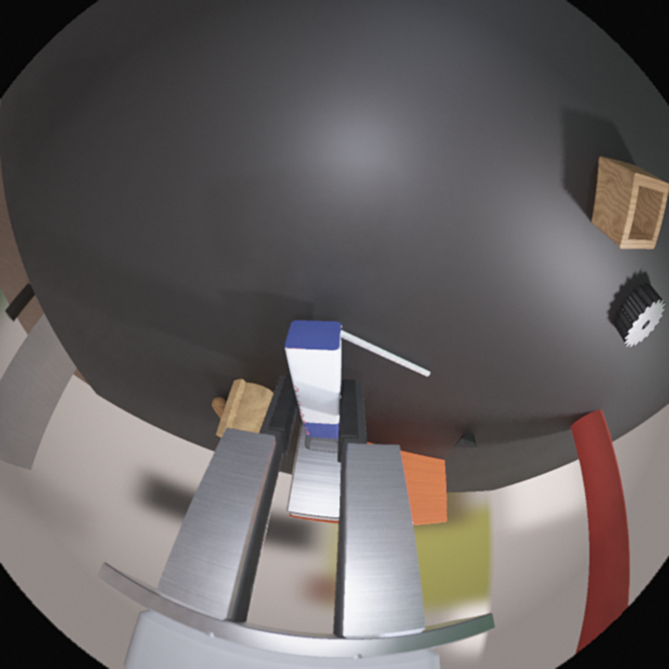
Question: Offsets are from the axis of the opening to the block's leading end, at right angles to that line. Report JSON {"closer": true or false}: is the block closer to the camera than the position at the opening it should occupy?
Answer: {"closer": true}

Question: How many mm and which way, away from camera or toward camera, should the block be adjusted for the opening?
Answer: 2 mm away from the camera.

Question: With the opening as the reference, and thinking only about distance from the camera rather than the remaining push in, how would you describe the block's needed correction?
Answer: Further from the camera

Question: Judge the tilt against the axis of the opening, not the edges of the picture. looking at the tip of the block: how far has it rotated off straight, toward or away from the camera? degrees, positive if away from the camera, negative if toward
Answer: -5°

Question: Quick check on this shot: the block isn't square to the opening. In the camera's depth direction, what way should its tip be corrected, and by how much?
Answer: Away from the camera, 5°

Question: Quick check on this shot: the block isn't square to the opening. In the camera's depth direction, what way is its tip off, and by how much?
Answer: Toward the camera, 5°

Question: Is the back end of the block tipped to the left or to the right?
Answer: left

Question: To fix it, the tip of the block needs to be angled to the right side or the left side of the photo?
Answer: It needs to be angled to the left side.
